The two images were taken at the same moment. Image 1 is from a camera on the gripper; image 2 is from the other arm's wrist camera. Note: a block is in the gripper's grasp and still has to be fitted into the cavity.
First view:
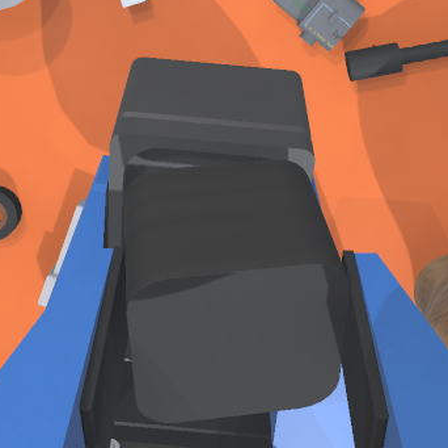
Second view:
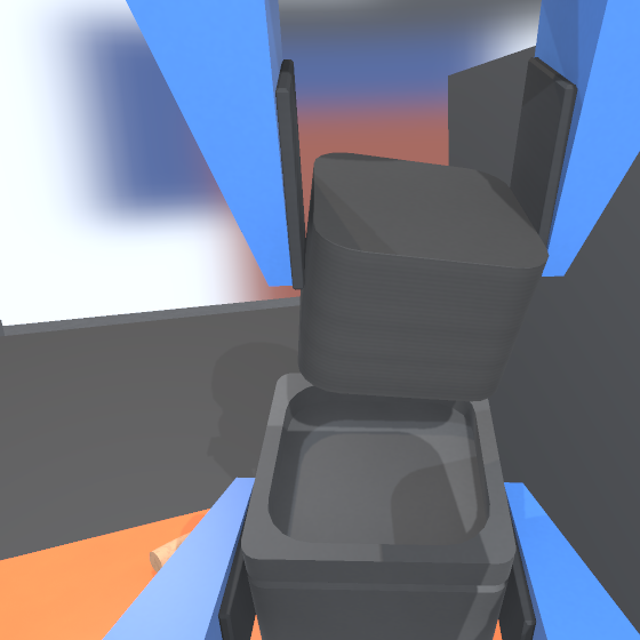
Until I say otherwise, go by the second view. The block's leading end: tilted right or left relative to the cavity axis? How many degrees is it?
left, 9°

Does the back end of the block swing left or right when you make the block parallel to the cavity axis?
left

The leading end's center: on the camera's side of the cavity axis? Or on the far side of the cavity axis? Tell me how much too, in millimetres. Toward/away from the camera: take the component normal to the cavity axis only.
far side, 11 mm

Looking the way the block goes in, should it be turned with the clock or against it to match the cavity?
With it

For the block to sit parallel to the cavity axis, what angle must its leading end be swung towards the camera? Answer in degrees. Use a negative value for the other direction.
0
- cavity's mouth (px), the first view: (205, 220)
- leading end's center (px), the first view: (218, 235)
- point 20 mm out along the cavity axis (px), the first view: (200, 299)
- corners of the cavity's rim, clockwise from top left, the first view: (123, 144), (301, 160), (277, 287), (120, 273)
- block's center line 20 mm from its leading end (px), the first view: (236, 333)
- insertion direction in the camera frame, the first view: [0.05, -0.49, 0.87]
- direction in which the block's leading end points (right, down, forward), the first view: [-0.11, -0.49, 0.86]
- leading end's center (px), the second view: (394, 331)
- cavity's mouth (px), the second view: (379, 453)
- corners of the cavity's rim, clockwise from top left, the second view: (291, 382), (471, 385), (496, 546), (259, 541)
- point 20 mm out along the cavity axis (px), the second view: (381, 358)
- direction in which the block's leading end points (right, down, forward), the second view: [-0.17, 0.79, 0.59]
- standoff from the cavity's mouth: 16 mm
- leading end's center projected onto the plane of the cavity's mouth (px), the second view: (391, 404)
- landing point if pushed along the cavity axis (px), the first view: (220, 176)

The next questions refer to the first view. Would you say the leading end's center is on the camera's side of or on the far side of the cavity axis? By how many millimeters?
camera's side, 11 mm

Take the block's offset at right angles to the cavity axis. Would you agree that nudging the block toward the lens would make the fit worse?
Yes
